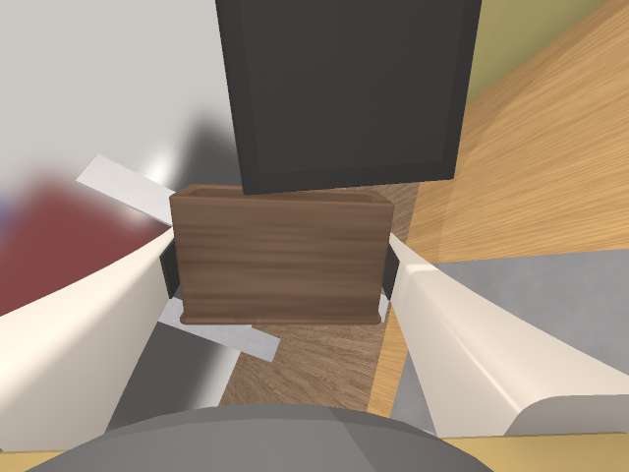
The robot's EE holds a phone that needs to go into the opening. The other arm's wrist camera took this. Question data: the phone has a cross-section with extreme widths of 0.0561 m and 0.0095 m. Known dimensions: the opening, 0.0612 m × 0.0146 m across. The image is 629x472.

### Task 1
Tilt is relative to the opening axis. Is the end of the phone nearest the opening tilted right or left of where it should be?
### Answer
right
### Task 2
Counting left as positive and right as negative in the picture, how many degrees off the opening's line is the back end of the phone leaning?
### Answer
5°
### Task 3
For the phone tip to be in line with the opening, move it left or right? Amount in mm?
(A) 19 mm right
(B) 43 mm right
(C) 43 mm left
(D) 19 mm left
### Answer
D
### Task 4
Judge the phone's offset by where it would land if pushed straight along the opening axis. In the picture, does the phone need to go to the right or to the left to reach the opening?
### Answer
It needs to go to the left.
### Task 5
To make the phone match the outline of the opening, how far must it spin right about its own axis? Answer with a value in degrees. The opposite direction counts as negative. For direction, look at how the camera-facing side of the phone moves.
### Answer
-5
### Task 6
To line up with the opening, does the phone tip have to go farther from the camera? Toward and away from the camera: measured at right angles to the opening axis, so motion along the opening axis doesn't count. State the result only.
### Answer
yes
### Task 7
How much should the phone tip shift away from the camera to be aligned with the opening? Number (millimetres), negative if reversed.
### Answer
16
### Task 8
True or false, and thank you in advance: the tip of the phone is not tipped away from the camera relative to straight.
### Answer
False
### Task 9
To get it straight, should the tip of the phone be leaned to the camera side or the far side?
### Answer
Lean it 3° to the camera side.
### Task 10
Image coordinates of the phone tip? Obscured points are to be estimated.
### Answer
(349, 183)
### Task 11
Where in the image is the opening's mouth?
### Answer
(286, 193)
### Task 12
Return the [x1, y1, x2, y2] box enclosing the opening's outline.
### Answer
[188, 186, 379, 201]
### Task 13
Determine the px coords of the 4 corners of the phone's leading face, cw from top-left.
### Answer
(245, 186), (436, 172), (456, 179), (242, 195)
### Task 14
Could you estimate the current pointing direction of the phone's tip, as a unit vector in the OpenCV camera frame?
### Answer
[0.04, 0.92, 0.40]
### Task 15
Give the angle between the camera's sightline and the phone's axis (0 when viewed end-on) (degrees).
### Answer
77°
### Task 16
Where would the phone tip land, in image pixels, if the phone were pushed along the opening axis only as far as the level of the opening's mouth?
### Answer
(346, 208)
